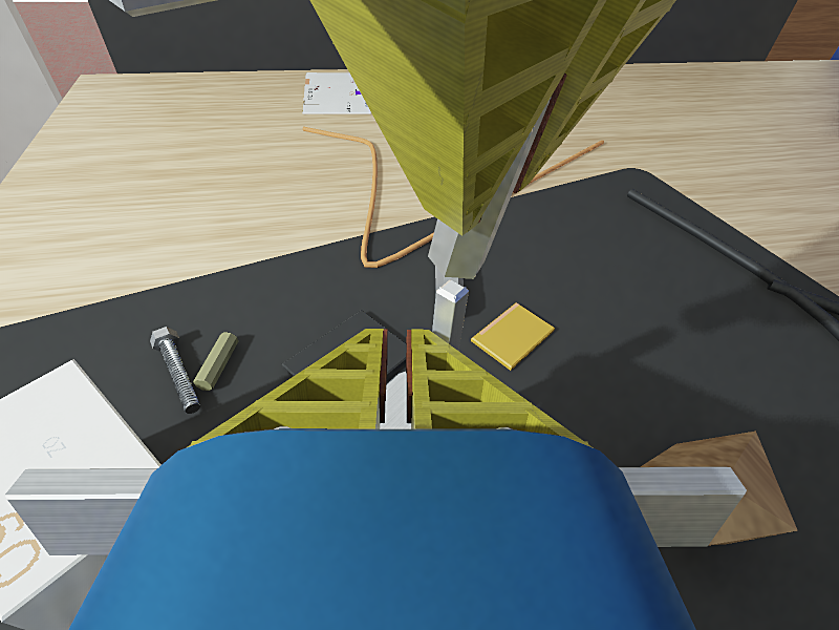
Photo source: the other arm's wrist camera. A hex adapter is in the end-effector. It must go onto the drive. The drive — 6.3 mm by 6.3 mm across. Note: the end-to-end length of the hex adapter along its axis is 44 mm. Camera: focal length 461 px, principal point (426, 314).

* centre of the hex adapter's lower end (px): (456, 259)
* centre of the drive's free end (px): (453, 287)
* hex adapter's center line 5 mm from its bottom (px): (461, 244)
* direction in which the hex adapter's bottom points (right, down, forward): [-0.18, 0.59, 0.79]
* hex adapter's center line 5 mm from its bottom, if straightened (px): (458, 243)
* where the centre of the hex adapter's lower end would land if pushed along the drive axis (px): (452, 287)

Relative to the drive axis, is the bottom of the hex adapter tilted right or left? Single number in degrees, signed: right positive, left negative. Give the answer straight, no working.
-8

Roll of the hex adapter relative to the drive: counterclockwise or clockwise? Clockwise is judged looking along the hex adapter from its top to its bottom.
counterclockwise

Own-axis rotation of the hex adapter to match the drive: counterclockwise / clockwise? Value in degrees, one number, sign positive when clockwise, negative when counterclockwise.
13

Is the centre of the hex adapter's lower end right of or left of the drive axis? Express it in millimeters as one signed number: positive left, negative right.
0.1
